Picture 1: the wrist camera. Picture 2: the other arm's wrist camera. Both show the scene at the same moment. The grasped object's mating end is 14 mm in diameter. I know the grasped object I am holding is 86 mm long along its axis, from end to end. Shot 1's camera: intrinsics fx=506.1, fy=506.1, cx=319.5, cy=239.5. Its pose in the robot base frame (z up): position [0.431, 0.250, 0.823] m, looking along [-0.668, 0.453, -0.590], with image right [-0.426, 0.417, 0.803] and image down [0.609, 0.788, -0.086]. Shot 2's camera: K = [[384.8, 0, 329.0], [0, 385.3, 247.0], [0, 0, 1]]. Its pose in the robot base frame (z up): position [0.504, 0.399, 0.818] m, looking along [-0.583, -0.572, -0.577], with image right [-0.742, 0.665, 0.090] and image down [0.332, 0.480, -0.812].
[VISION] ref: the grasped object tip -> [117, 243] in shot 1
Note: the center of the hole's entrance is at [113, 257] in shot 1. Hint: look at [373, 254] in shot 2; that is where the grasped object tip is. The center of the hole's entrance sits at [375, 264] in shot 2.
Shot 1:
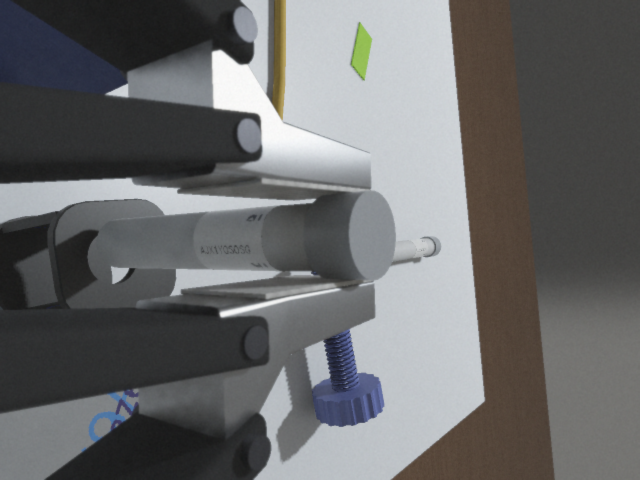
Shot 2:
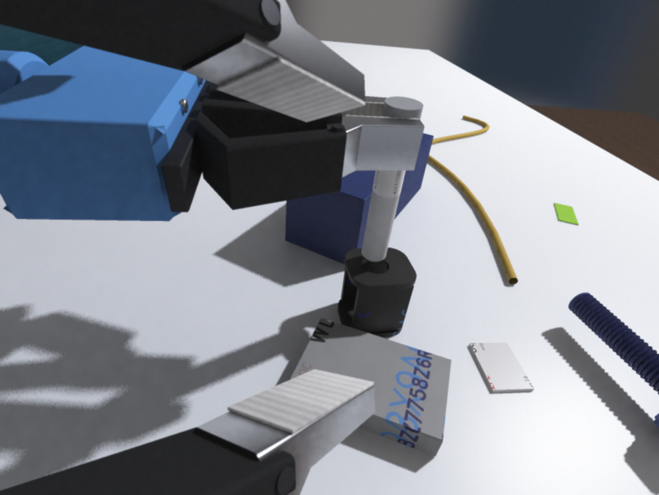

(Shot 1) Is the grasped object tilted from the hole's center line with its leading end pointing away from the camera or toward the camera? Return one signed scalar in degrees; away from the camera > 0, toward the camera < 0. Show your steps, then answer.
If it were straight, the grasped object would be seen about 32° from end-on
It's seen about 31° from end-on
Its rear end leans 32 - 31 = 1° toward the camera, so its leading end points away from the camera
Answer: 1
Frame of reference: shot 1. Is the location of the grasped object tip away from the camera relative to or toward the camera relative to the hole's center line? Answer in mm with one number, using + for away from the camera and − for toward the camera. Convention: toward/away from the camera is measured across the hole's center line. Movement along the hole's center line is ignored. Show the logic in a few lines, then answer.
Shot 1: leading end at [117, 243], hole at [113, 257]
Shot 2: leading end at [373, 254], hole at [375, 264]
Let g be the gap along the axis, d the offset away from shot 1's camera, and s the offset downward in shot 1
s ≈ -3.9 mm
In shot 1 it looks 1.6 mm out along the axis: 0.52 g + 0.85 d + 0.02 s = 1.6
In shot 2 it looks 5.6 mm out along the axis: 0.8 g + 0.23 d - 0.55 s = 5.6
Solving: g = 4.6 mm, d = -0.8 mm
Answer: -0.8
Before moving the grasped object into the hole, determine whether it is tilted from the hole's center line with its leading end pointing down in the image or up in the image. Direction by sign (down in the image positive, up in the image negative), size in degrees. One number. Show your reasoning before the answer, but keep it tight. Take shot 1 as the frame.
Leading end at [117, 243]
50 mm back along its center line: [239, 239]
If it were straight, that would be at [241, 225]
The difference has a component of 13.6 px down in the image
At about 4.37 px/mm, that's 13.6 / 4.37 = 3.1 mm
Its rear end leans asin(3.1 / 50) = 4° that way, so its leading end points up in the image
Answer: -4
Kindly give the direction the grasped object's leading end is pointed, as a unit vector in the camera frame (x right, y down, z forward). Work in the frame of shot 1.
[-0.80, 0.02, 0.60]
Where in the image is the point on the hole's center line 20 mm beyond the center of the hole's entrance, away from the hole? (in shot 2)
[381, 235]
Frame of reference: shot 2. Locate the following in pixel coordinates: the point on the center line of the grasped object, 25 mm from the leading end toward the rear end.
[380, 218]
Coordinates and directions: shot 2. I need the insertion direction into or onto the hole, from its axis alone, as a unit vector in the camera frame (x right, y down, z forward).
[-0.09, 0.81, 0.58]
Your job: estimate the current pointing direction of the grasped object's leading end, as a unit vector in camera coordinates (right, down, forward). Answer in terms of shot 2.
[-0.08, 0.77, 0.63]
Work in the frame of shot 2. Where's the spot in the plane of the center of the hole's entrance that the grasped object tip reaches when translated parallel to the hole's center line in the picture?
[372, 260]
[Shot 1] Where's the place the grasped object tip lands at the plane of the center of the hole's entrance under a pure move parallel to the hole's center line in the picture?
[109, 244]
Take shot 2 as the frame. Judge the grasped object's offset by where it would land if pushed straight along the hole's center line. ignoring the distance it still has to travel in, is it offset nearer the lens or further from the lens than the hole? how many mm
further from the lens, 3.3 mm
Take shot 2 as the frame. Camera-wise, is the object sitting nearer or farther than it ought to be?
farther
